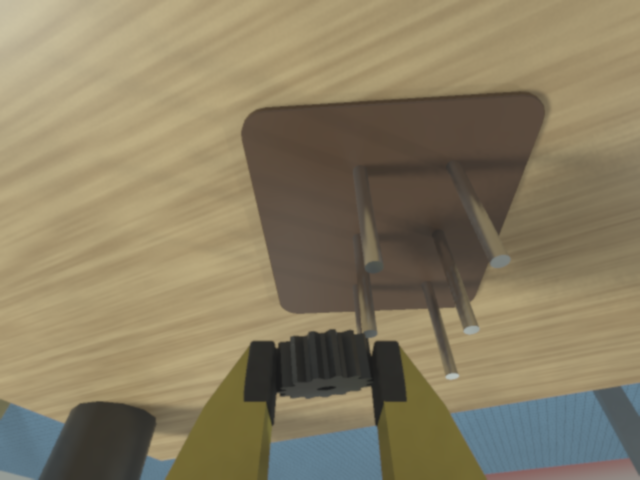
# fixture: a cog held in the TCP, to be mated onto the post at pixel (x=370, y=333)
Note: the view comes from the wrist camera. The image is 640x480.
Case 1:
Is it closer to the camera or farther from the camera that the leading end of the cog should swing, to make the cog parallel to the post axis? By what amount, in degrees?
farther, 13°
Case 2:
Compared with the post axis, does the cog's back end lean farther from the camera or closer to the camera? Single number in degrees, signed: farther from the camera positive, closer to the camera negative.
13
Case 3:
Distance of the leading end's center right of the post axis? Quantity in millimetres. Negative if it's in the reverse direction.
-18.1
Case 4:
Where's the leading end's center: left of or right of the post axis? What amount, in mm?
left, 18.1 mm
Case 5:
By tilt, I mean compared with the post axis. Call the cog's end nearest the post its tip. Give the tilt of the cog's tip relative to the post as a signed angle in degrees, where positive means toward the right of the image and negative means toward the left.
-5°
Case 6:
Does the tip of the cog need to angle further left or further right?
Further right
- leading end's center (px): (321, 345)
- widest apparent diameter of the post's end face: 15 px
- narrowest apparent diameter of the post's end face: 8 px
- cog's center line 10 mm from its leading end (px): (324, 373)
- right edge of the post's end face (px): (377, 333)
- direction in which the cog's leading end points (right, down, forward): [-0.11, -0.83, 0.54]
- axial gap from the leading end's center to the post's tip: 4.4 mm
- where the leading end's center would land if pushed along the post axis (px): (321, 334)
